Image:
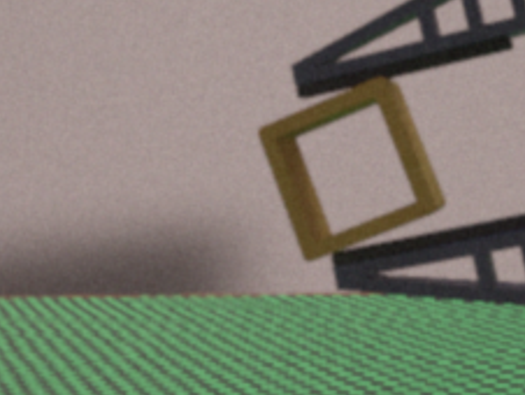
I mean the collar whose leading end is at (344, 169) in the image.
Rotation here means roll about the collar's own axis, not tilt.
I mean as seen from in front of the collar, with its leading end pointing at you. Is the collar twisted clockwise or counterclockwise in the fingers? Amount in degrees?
counterclockwise, 9.4°
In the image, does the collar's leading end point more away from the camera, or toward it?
toward
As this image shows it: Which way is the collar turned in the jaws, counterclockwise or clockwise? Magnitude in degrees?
counterclockwise, 9.4°
